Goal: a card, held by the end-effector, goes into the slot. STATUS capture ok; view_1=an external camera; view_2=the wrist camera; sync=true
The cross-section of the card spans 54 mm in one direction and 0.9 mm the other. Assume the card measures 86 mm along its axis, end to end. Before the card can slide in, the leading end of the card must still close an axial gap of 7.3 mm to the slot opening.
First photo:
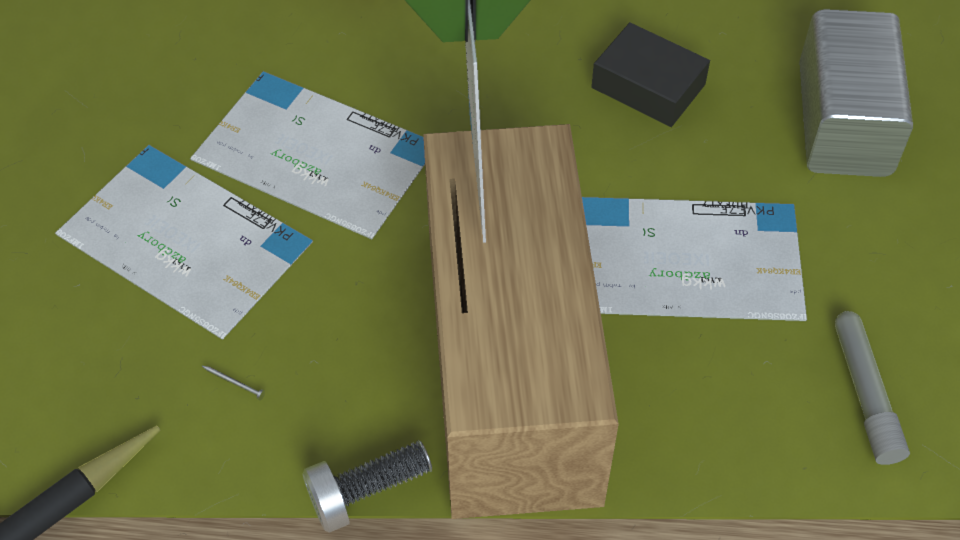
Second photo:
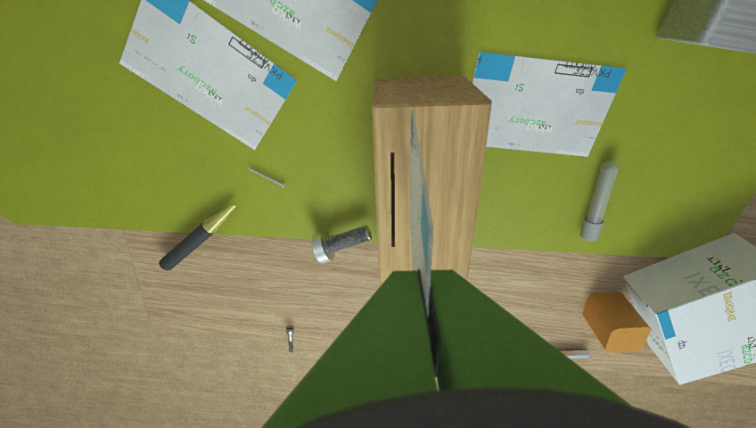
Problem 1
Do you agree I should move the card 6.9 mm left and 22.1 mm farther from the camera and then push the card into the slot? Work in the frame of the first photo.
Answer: Not yet. That move goes the wrong way. Move the card 6.9 mm left and 22.1 mm closer to the camera. Then slide it straight in.
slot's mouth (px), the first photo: (458, 243)
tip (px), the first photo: (477, 177)
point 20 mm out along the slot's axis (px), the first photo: (457, 207)
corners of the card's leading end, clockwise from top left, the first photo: (470, 119), (472, 119), (485, 239), (482, 239)
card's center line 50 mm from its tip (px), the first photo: (472, 77)
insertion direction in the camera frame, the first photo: [0.01, 0.57, 0.82]
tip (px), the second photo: (411, 170)
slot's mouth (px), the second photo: (392, 203)
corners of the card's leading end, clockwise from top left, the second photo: (411, 114), (413, 114), (411, 217), (409, 217)
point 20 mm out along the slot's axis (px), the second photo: (394, 225)
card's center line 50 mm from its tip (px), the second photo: (417, 233)
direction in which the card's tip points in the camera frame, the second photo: [0.04, -0.53, 0.85]
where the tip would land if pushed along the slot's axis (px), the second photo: (409, 163)
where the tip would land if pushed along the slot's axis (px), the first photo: (477, 190)
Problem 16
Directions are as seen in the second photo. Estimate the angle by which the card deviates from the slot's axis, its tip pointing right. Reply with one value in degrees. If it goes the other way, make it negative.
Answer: 2
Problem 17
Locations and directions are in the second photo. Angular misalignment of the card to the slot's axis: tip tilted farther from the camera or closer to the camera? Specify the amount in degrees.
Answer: 0°
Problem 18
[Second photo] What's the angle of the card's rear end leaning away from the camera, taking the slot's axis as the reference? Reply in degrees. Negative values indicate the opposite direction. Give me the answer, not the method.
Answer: 0
